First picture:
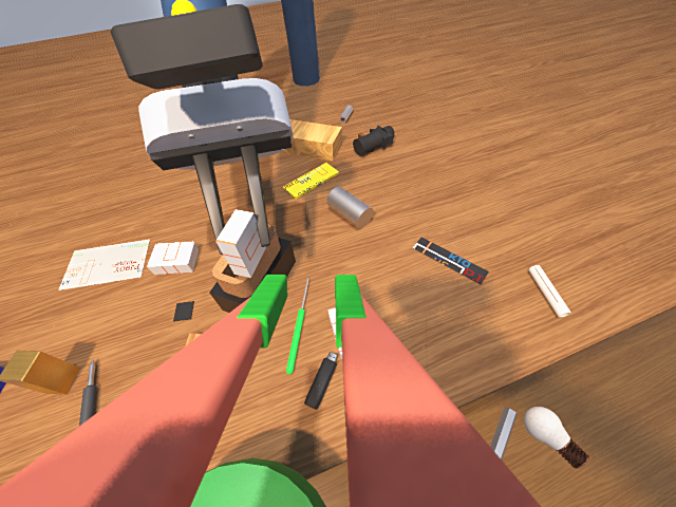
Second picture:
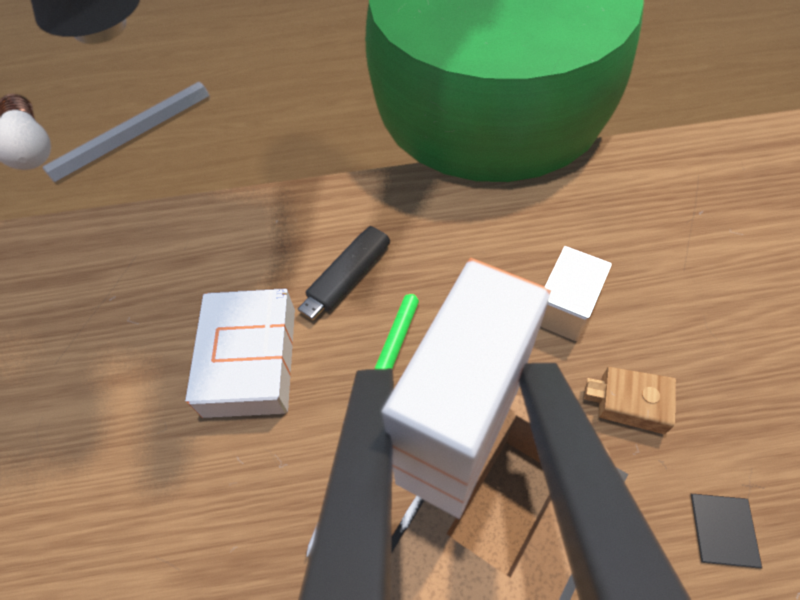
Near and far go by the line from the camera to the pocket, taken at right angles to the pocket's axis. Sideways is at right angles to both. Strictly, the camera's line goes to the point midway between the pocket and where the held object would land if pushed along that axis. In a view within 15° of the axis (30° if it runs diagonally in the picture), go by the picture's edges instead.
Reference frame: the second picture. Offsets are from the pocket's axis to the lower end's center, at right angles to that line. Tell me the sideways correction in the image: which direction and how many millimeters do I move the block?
Right, 14.7 mm

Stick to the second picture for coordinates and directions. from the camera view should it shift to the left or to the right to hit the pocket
to the right

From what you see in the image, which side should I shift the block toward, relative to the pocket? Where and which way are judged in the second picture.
The right

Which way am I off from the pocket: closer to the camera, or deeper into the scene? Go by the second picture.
Deeper into the scene.

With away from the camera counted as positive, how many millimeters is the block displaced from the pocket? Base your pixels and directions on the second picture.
4.5 mm

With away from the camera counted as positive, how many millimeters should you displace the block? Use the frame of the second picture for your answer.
-4.5 mm

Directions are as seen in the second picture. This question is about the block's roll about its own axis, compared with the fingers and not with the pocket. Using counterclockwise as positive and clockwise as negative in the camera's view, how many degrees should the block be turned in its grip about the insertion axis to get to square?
+29°

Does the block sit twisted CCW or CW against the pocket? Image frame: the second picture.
It sits twisted 6° CCW.

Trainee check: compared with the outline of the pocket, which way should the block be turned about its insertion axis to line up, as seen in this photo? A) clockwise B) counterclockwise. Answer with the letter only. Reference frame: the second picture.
A
